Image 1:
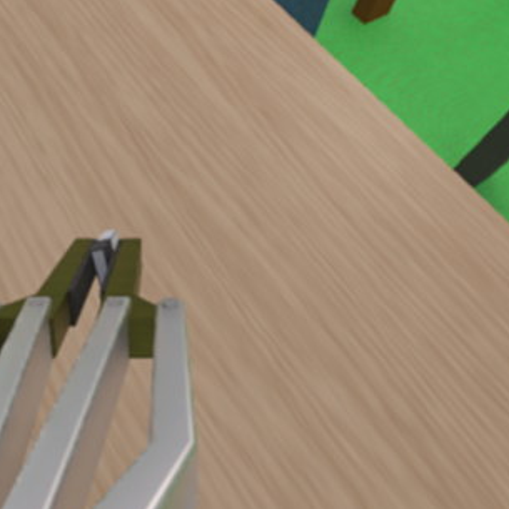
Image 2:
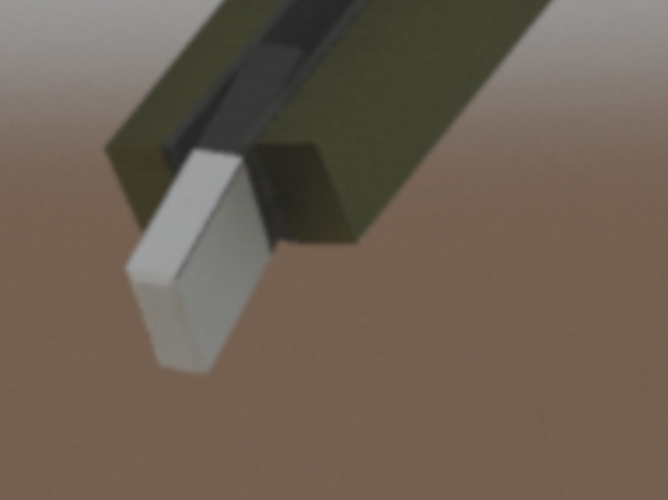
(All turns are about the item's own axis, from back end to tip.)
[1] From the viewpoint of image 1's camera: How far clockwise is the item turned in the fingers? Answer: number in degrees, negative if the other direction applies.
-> -13.2
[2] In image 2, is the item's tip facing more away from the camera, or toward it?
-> Toward
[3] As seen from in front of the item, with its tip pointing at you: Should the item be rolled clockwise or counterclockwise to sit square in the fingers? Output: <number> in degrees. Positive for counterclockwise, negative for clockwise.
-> 13.2
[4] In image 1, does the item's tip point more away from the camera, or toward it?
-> Away
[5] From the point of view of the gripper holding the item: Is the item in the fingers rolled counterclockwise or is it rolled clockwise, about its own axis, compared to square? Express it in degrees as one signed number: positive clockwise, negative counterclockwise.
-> -13.2
